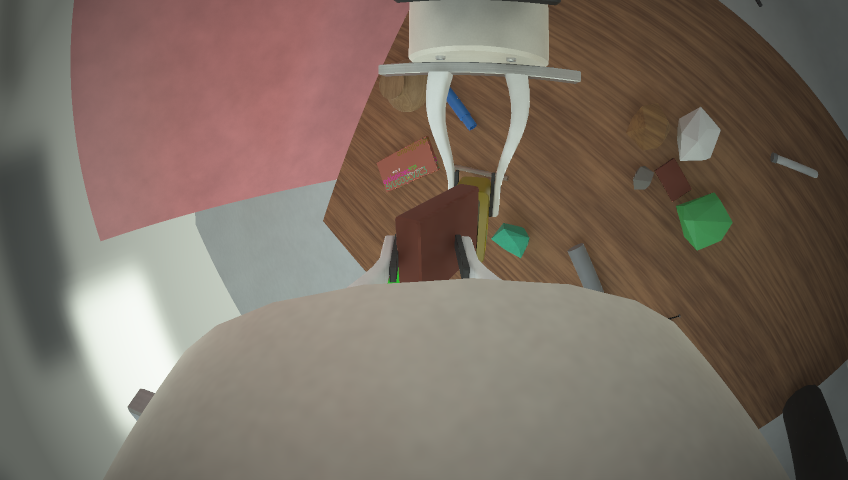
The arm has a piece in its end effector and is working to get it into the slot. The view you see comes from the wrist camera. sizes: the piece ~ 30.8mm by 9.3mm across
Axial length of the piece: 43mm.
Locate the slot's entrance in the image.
(468, 227)
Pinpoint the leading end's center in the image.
(467, 219)
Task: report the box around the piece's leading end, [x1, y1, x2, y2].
[458, 184, 478, 253]
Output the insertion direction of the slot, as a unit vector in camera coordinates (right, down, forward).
[0.23, -0.41, 0.88]
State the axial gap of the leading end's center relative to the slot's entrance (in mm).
28.4
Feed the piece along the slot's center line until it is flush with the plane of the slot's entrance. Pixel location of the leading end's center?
(473, 199)
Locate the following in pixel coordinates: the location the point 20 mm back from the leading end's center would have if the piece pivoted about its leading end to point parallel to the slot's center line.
(462, 239)
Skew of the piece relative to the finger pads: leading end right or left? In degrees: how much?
33.4° right
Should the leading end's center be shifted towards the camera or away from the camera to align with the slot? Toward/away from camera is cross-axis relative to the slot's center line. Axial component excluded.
away
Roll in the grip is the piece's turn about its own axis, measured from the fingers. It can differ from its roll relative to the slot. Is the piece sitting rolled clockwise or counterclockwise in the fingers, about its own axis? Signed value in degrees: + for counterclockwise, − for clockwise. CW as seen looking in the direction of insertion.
2.7
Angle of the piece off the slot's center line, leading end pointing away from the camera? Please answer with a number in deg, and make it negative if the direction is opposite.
-5.2
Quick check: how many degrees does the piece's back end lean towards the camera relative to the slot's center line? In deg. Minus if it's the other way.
-5.2
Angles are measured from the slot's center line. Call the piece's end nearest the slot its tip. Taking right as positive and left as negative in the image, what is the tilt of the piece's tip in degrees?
18.9°
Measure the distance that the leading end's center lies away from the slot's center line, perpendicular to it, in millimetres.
15.5
